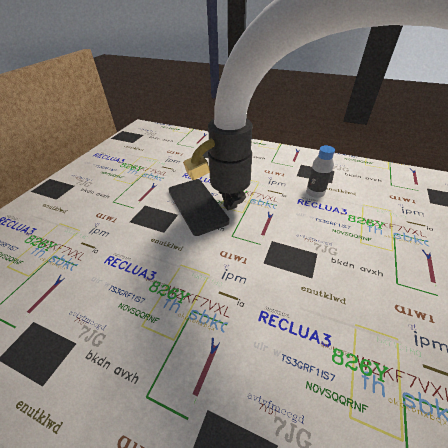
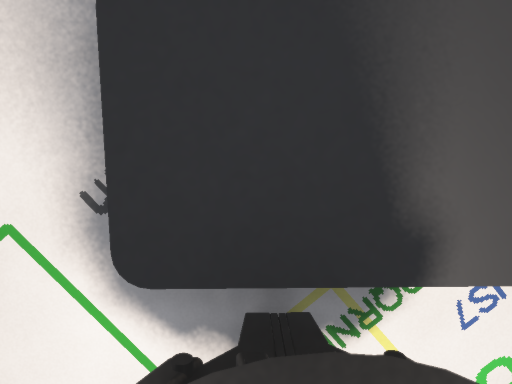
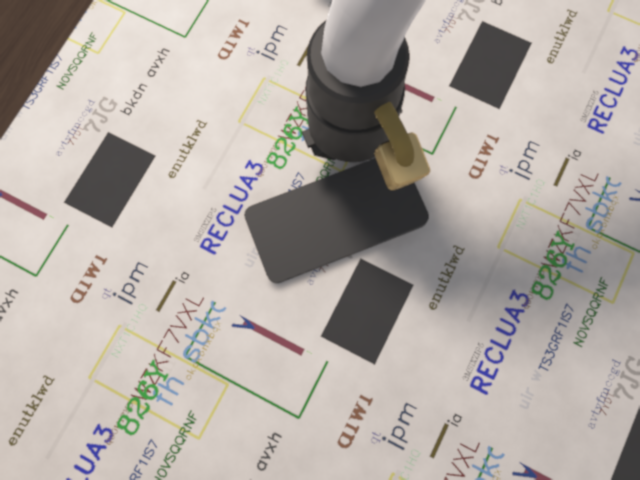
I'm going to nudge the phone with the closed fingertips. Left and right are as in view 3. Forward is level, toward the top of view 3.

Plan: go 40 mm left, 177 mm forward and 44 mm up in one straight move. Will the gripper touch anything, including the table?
Yes
